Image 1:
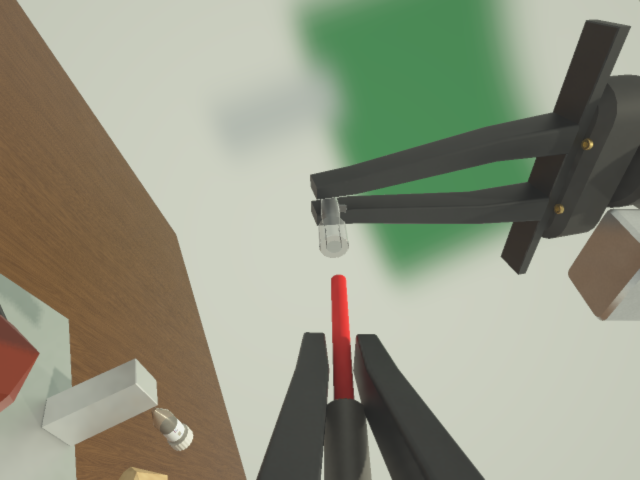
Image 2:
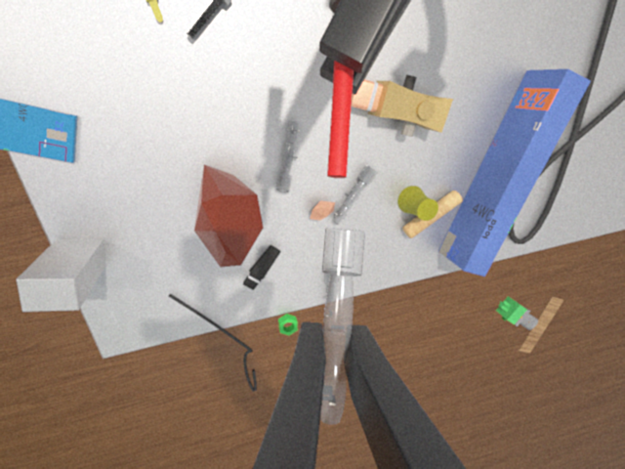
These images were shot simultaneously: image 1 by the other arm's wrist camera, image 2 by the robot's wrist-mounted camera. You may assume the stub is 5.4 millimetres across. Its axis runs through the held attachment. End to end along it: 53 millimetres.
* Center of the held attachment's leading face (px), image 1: x=334, y=246
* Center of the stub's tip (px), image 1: x=338, y=280
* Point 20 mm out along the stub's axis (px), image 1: x=336, y=244
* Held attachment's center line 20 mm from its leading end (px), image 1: x=330, y=217
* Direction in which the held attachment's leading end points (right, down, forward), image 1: [0.03, 0.60, -0.80]
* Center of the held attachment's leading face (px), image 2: x=345, y=229
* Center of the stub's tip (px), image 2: x=336, y=176
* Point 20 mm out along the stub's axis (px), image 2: x=332, y=249
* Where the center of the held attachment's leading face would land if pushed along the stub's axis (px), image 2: x=348, y=178
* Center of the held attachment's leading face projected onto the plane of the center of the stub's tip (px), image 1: x=335, y=272
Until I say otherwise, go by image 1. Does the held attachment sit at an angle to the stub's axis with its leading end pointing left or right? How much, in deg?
3° right
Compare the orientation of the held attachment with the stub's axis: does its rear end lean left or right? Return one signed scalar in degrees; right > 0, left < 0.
-3
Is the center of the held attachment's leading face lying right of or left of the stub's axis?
Left
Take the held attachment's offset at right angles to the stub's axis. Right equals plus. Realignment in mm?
1 mm
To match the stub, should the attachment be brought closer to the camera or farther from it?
Farther
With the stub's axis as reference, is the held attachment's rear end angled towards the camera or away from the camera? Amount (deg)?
0°
